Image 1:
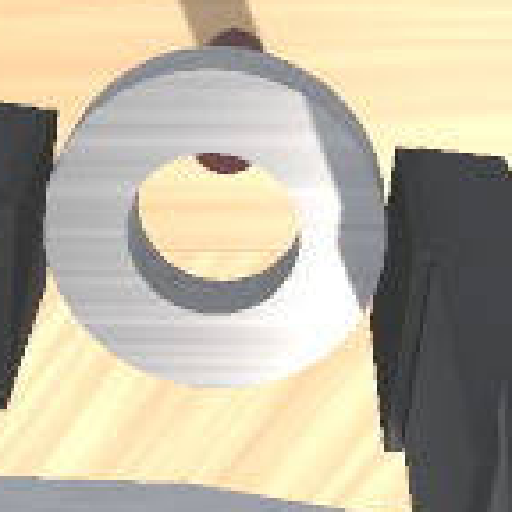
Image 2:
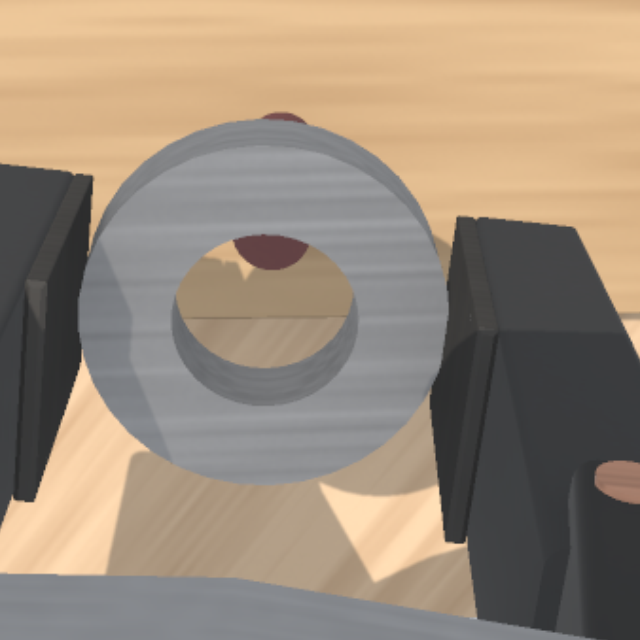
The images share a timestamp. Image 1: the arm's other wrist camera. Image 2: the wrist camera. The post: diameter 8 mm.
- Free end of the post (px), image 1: (226, 140)
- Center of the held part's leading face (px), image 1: (220, 204)
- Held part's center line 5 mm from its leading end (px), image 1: (216, 222)
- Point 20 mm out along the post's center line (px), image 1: (219, 207)
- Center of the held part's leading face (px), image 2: (264, 287)
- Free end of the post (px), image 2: (271, 233)
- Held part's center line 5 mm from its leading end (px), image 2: (265, 307)
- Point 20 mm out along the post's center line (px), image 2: (263, 308)
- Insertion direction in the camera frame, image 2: [-0.03, -0.36, 0.93]
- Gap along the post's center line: 17 mm
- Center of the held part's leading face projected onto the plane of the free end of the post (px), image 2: (271, 226)
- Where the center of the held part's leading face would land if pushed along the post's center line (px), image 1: (226, 147)
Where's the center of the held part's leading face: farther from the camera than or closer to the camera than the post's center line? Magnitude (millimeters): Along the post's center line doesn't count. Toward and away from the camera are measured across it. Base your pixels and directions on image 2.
Closer, 1 mm
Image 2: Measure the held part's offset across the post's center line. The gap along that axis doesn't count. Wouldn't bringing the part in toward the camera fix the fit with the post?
No
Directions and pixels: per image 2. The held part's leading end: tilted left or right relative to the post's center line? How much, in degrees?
Left, 2.7 degrees
